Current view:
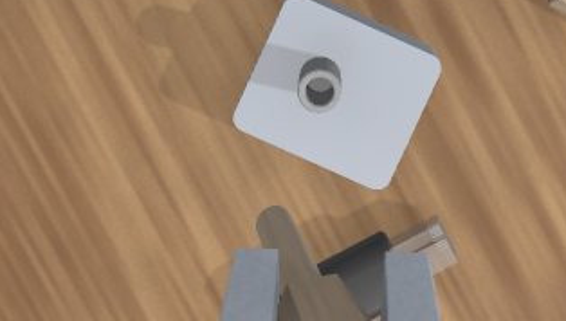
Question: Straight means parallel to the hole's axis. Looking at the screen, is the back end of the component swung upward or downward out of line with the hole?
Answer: upward
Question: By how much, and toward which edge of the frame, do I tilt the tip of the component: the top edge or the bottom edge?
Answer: 5° toward the top edge
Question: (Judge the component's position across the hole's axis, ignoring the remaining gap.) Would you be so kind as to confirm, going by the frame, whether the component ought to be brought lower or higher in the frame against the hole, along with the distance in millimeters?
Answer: Lower, 1.6 mm
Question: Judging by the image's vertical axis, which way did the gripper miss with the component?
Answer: Up
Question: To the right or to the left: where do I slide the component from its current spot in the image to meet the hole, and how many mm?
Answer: To the right, 5.4 mm
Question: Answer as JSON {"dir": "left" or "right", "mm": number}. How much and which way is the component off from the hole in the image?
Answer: {"dir": "left", "mm": 5.4}
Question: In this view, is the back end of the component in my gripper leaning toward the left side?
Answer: No
